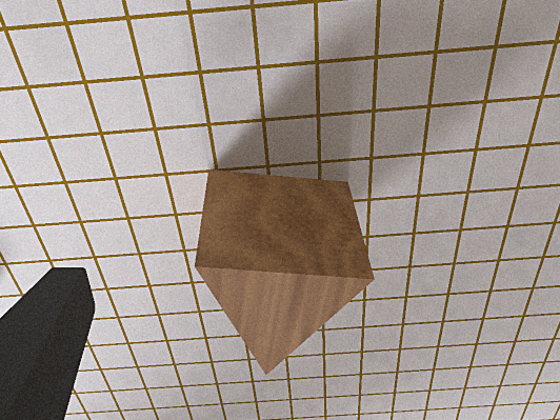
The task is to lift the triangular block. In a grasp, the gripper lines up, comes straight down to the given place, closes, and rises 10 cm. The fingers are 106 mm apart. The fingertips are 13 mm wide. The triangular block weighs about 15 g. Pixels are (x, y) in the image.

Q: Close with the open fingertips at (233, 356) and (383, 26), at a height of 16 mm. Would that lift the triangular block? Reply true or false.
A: true
